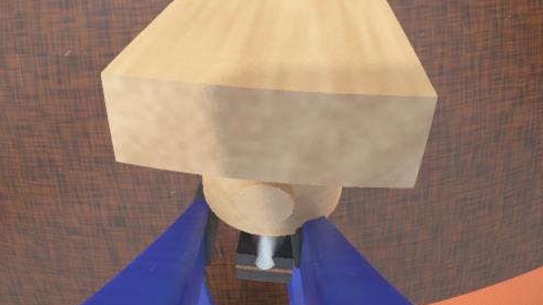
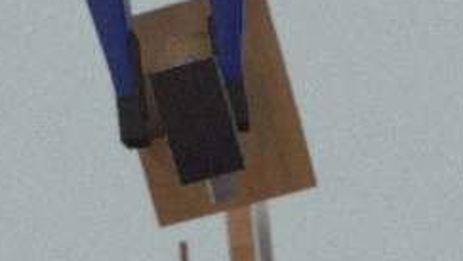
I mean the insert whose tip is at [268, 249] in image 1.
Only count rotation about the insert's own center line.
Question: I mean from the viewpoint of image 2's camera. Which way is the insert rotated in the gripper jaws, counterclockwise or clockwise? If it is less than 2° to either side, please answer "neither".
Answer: Counterclockwise
